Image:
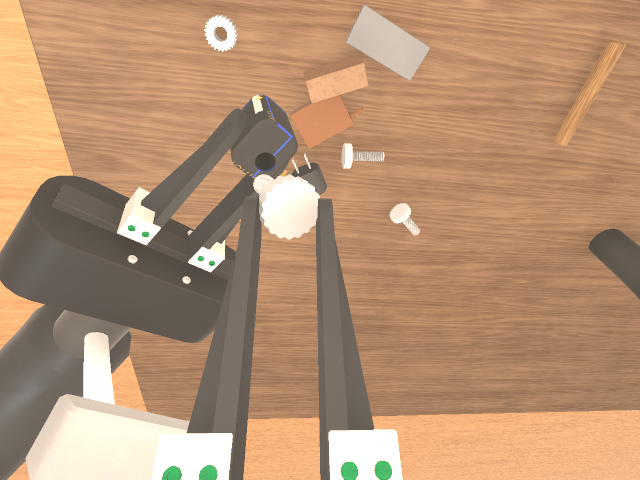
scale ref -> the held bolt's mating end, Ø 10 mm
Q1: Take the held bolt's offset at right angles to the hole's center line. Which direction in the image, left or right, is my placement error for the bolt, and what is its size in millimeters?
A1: Left, 3.3 mm
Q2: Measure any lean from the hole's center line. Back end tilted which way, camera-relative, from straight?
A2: Toward the camera.
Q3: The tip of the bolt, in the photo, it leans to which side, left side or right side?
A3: left
